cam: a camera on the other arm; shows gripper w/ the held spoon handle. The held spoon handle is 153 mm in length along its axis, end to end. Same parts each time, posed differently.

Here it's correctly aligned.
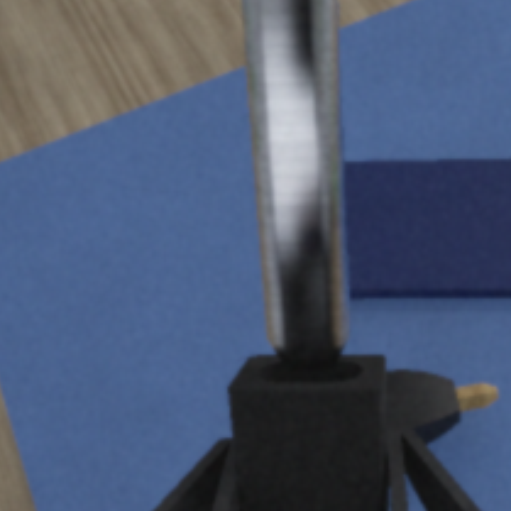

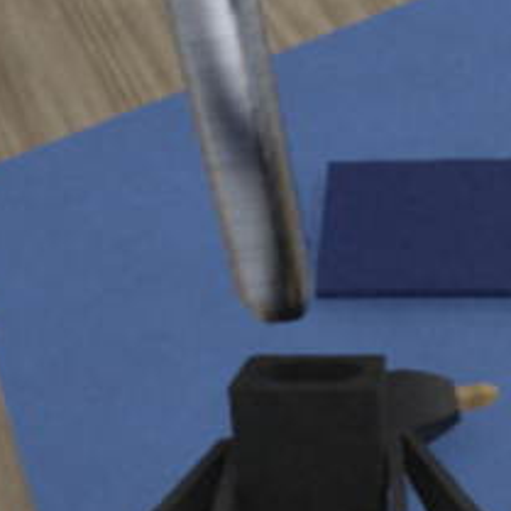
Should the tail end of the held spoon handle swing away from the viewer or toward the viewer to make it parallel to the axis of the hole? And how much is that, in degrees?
Away, 5°

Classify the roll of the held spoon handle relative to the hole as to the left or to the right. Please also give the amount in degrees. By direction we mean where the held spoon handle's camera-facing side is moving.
Left, 10°

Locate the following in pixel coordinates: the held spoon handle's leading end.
[283, 317]

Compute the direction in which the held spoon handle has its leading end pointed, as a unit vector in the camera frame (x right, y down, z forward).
[0.14, 0.88, 0.45]

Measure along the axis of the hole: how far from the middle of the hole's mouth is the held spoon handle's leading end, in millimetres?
6.0 mm

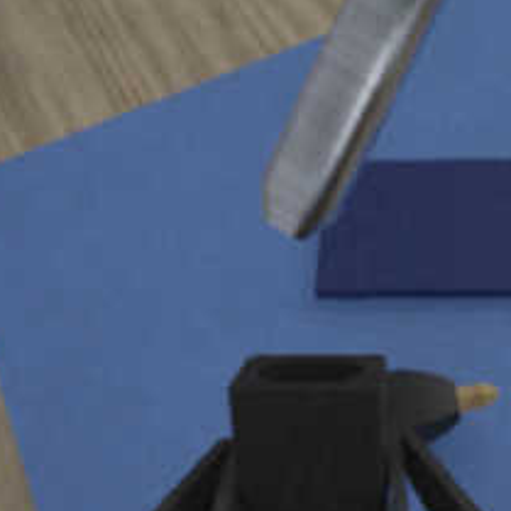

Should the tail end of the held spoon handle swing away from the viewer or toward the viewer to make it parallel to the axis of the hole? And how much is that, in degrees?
Away, 7°

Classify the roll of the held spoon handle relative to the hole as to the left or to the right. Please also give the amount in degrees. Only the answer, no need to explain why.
Left, 17°

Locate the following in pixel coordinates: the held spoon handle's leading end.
[285, 228]

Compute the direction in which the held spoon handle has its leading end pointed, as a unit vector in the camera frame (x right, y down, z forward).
[-0.47, 0.81, 0.35]

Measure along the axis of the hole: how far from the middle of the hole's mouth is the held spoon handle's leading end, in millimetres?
16.9 mm

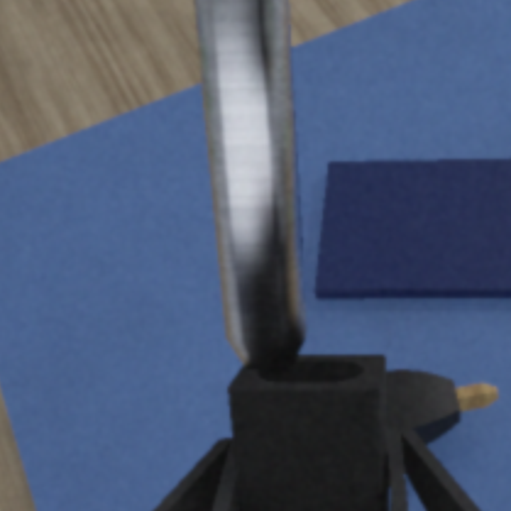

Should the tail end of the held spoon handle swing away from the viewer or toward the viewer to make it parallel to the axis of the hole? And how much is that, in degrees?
0°

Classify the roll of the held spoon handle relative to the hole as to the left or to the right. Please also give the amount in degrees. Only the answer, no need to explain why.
0°

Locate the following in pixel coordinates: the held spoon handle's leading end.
[269, 365]

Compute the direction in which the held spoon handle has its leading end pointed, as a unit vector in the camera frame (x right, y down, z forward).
[0.01, 0.93, 0.36]

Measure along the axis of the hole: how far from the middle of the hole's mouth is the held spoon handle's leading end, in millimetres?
0.1 mm

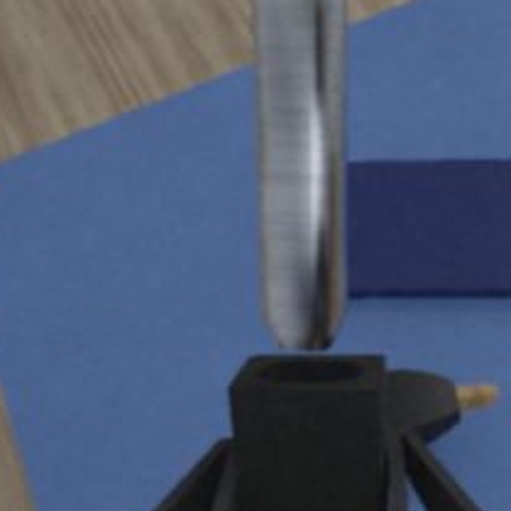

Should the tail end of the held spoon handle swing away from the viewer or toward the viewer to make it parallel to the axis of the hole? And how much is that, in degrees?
Toward, 3°

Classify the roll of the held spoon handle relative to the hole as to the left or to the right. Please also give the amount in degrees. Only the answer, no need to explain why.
Left, 15°

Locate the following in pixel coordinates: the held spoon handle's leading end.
[304, 347]

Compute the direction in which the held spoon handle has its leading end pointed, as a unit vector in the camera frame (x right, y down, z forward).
[-0.02, 0.95, 0.31]

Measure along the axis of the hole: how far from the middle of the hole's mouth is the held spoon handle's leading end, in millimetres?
4.1 mm

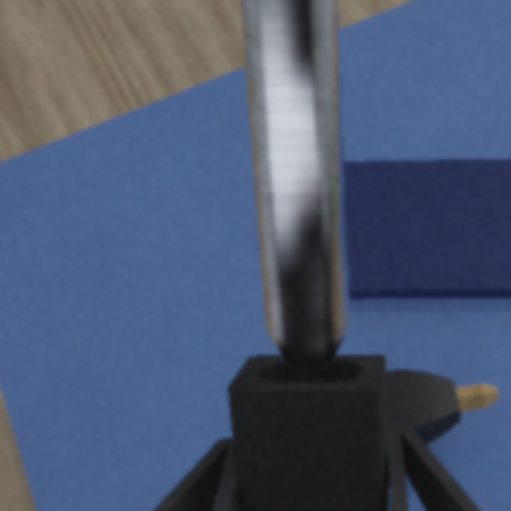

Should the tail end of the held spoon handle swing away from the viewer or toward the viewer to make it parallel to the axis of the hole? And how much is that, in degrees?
0°

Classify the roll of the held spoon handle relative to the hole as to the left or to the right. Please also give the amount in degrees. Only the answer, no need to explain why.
0°

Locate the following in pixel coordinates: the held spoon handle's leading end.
[309, 357]

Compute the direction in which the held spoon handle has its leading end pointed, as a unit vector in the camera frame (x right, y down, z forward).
[0.01, 0.93, 0.36]

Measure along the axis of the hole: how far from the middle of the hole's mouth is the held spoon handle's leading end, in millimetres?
1.9 mm
